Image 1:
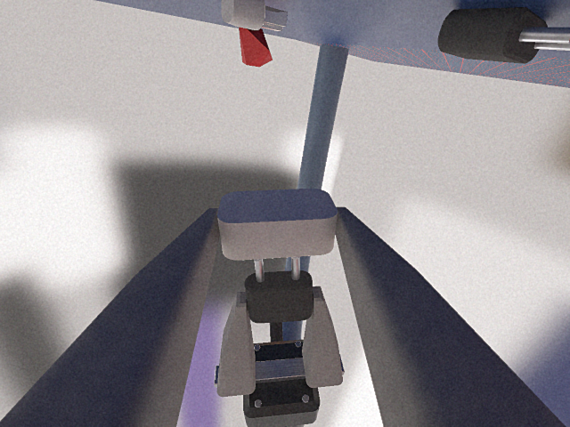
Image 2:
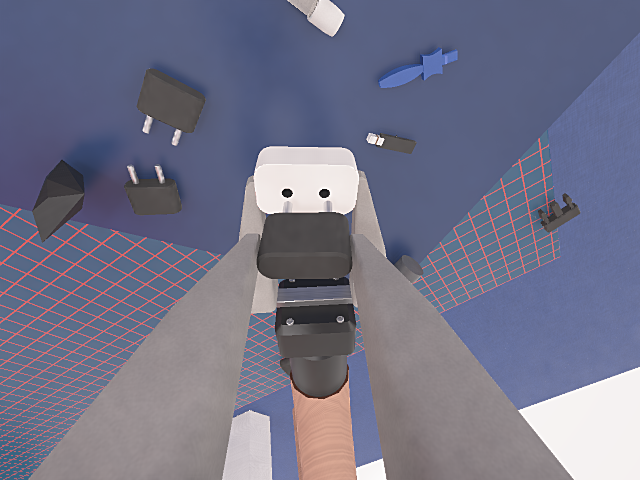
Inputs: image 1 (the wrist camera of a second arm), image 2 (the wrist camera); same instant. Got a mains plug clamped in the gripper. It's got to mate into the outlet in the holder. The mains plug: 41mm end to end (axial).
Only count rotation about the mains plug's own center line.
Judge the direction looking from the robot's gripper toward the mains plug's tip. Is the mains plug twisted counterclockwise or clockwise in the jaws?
Counterclockwise
